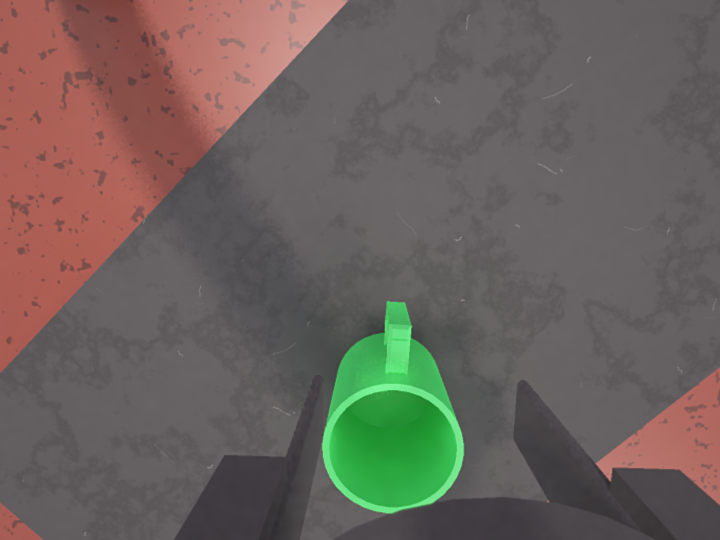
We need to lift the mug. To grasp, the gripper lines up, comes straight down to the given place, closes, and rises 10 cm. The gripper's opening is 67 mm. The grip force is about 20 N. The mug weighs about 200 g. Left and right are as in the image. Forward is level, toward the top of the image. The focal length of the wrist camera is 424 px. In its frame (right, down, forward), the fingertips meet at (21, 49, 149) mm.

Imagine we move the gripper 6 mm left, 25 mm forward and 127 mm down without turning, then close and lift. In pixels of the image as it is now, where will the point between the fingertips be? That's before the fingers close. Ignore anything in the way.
(389, 275)

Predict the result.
The fingers miss it, and close on air.
